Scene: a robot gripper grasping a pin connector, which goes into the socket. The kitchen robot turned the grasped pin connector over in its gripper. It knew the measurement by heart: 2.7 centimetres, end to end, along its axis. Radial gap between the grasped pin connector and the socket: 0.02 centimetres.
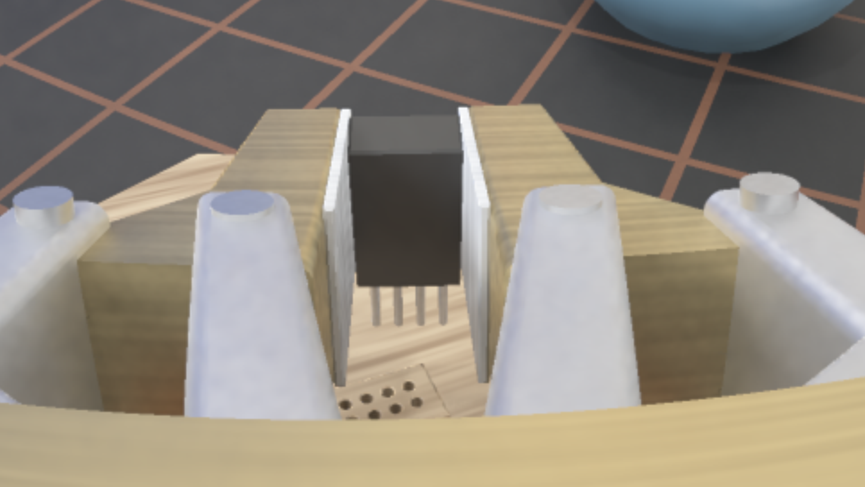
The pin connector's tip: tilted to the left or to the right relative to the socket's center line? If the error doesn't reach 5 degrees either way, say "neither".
neither

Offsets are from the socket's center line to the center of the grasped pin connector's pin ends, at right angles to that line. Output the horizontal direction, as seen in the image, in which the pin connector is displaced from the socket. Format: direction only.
right

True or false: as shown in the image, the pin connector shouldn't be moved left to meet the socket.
False

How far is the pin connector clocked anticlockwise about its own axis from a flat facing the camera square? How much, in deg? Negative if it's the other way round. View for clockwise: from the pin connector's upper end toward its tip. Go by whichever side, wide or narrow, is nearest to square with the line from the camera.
0

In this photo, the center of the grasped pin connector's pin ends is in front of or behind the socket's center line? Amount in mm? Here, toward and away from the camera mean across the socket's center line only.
Behind, 9 mm

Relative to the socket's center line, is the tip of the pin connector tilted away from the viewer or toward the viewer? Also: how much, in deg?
0 degrees

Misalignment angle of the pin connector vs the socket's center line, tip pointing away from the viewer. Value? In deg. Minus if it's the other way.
0

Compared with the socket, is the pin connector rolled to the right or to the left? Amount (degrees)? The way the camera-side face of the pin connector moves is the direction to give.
Left, 20 degrees

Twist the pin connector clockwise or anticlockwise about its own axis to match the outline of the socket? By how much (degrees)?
Anticlockwise, 20 degrees

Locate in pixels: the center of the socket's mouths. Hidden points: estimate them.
(381, 403)

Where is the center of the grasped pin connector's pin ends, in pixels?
(409, 315)

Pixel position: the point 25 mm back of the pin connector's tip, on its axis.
(405, 147)

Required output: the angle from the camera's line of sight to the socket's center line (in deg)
37 degrees

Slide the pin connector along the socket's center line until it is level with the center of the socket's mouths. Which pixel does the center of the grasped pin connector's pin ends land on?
(410, 343)
